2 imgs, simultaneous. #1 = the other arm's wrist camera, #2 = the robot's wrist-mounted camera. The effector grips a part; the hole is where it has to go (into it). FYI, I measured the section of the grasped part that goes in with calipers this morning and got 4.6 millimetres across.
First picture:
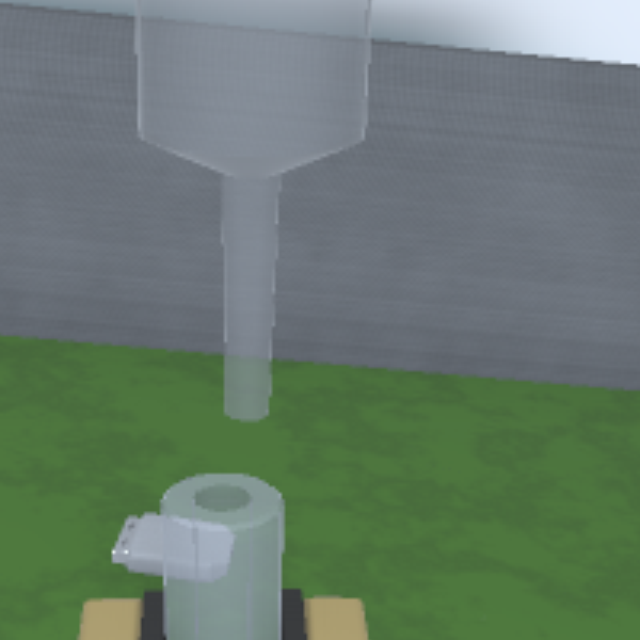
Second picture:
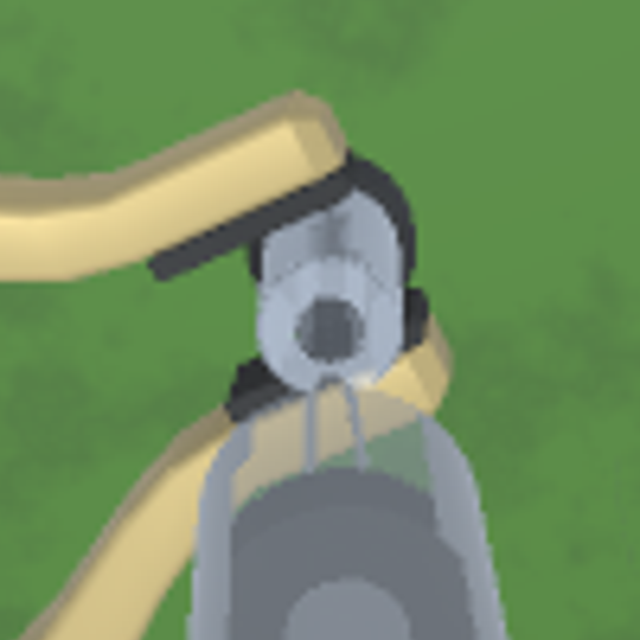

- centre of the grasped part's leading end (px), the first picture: (247, 412)
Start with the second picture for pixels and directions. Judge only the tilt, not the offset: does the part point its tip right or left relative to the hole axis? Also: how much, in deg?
left, 1.5°
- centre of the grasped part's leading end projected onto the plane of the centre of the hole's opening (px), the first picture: (247, 502)
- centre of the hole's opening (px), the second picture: (330, 330)
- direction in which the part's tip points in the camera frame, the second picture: [-0.05, -0.36, 0.93]
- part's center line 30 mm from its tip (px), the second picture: (341, 557)
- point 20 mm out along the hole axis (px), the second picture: (329, 418)
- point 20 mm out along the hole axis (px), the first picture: (220, 285)
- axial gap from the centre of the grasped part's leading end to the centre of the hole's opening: 8.8 mm
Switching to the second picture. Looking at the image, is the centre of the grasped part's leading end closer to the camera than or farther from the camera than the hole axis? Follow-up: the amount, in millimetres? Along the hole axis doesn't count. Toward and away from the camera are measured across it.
farther, 2.4 mm
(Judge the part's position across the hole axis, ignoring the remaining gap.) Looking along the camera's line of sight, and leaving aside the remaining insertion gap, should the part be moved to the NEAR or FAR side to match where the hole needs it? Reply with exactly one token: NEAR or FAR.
NEAR
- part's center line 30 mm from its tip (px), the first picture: (252, 51)
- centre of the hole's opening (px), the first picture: (222, 497)
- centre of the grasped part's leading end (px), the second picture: (331, 399)
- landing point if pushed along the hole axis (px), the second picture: (331, 361)
